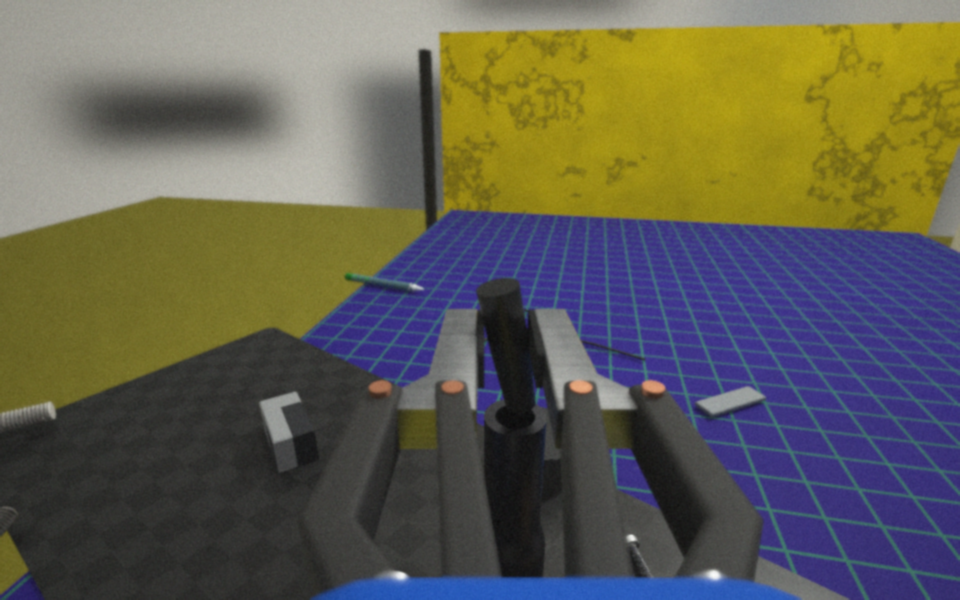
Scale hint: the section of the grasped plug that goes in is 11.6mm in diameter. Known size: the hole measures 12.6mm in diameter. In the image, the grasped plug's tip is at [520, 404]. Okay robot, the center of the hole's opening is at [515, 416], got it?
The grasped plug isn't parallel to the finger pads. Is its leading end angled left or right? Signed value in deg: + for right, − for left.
+11
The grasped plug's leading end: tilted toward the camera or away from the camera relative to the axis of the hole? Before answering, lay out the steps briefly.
Leading end at [520, 404]
30 mm back along its center line: [503, 318]
If it were straight, that would be at [524, 315]
The difference has a component of 1.2 px toward the camera
At about 1.48 px/mm, that's 1.2 / 1.48 = 0.8 mm
Its top leans asin(0.8 / 30) = 2° that way, so its leading end points away from the camera
Answer: Away
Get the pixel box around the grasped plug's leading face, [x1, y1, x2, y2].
[506, 395, 535, 413]
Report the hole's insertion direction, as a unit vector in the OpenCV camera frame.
[0.00, 0.92, 0.39]
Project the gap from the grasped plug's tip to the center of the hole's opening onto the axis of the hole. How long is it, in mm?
4.2 mm
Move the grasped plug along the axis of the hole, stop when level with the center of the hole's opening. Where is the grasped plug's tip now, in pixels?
[520, 415]
